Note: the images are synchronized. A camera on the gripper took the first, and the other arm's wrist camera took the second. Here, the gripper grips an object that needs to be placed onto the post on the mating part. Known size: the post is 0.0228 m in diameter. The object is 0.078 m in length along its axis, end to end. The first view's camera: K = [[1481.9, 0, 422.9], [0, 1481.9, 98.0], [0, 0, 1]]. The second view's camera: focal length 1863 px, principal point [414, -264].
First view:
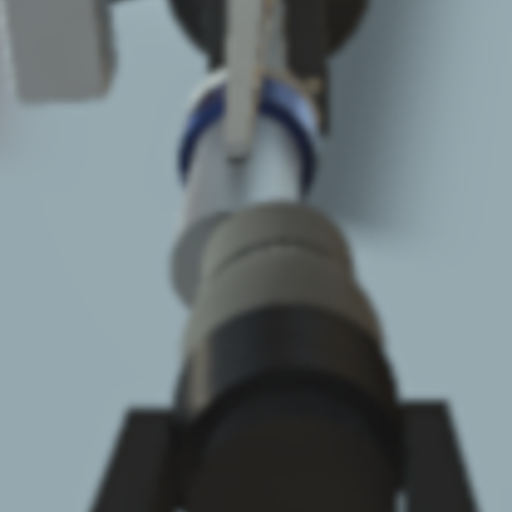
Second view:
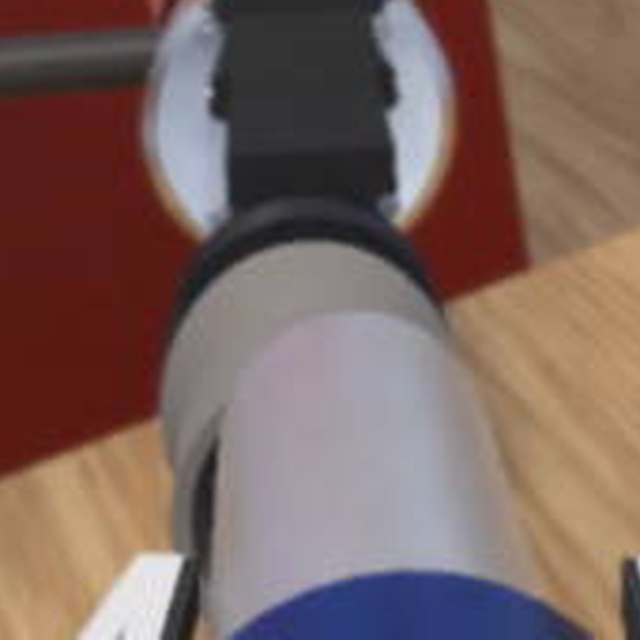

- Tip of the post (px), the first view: [232, 269]
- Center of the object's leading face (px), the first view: [278, 270]
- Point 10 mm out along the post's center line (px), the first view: [228, 292]
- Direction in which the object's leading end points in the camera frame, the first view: [-0.12, -0.29, 0.95]
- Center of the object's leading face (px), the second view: [322, 515]
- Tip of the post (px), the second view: [354, 446]
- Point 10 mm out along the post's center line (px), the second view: [348, 404]
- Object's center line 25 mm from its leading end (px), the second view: [314, 427]
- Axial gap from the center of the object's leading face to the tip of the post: 7 mm
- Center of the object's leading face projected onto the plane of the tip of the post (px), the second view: [325, 551]
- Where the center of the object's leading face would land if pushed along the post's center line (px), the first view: [279, 253]
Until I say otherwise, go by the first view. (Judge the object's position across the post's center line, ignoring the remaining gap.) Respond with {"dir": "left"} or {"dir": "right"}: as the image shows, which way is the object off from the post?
{"dir": "right"}
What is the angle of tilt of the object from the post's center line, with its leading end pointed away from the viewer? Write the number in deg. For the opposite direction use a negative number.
1
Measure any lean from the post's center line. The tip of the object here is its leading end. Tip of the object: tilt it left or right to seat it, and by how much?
Right by 3°
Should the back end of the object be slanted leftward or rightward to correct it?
It should be slanted leftward.
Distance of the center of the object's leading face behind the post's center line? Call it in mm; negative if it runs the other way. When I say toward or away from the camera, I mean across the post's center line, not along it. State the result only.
-4
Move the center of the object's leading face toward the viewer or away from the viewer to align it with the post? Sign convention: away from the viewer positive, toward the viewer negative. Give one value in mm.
4
